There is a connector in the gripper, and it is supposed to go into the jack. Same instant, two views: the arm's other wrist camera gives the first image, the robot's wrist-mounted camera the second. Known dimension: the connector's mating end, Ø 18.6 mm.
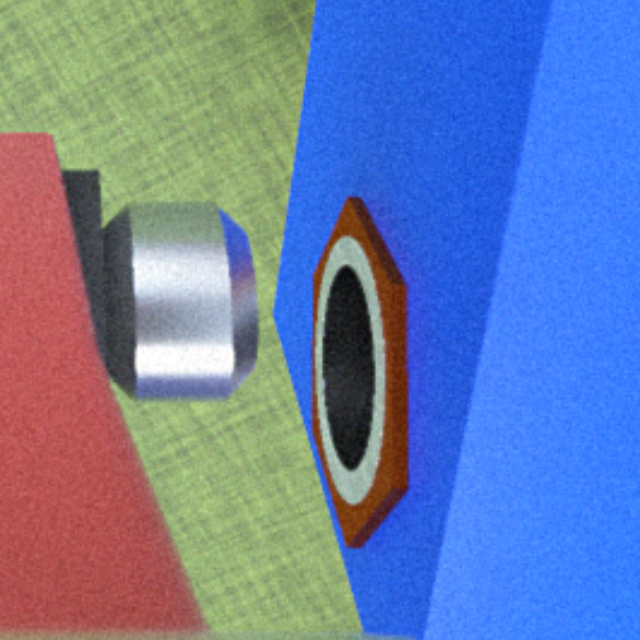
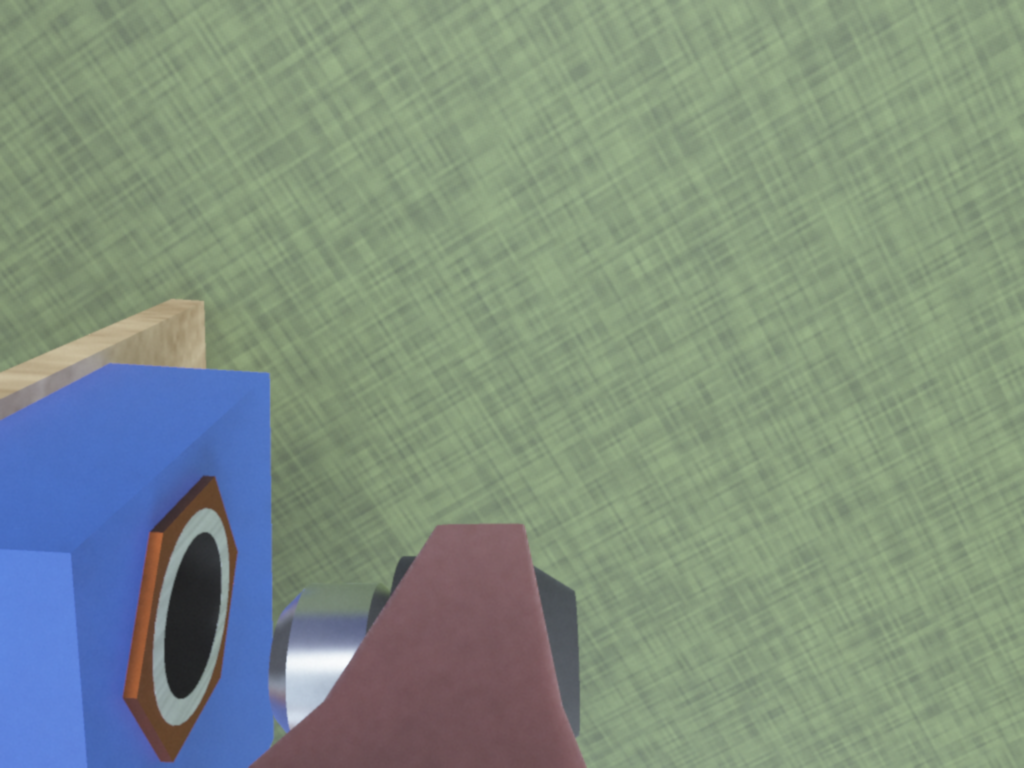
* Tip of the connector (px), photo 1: (246, 298)
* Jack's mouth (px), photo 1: (346, 364)
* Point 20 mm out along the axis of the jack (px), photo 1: (142, 347)
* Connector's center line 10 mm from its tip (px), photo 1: (142, 299)
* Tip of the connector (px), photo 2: (285, 663)
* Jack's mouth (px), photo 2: (195, 613)
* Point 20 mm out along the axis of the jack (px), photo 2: (366, 623)
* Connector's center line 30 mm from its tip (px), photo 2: (537, 661)
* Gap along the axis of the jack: 10.5 mm
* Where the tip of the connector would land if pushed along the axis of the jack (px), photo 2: (197, 658)
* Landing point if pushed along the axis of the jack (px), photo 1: (355, 308)
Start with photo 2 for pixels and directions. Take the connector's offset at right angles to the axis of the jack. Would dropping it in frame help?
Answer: No
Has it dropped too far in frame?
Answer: Yes
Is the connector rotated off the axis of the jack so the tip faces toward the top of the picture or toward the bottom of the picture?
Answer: Down
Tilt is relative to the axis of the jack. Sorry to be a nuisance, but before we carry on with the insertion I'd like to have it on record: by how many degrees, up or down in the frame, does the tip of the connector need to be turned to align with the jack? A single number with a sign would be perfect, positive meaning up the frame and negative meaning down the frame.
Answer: +4°
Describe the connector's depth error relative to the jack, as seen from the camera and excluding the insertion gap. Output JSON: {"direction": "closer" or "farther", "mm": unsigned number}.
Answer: {"direction": "farther", "mm": 3.5}
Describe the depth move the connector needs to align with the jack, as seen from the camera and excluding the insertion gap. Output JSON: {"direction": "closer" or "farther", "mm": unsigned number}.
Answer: {"direction": "closer", "mm": 3.5}
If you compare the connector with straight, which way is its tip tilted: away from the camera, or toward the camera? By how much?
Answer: Away from the camera, 4 degrees
